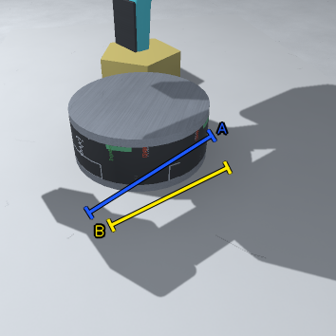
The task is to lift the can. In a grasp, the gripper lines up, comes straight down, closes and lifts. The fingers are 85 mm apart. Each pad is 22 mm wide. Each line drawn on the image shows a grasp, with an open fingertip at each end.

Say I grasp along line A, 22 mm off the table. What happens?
A finger hits the can on the way in.
